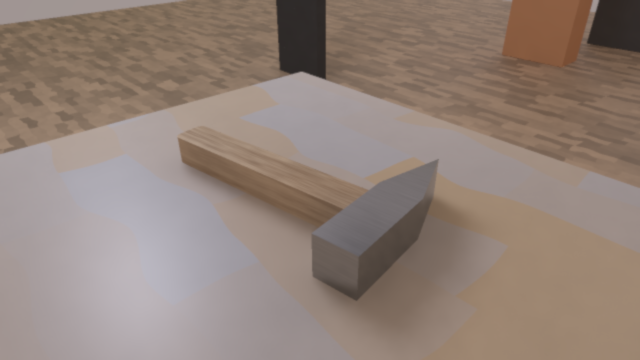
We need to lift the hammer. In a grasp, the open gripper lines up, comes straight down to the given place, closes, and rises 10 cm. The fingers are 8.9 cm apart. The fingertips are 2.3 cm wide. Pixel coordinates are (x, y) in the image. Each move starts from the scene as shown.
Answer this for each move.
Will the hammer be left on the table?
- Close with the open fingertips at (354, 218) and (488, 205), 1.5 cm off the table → Yes
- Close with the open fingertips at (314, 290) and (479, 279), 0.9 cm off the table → Yes
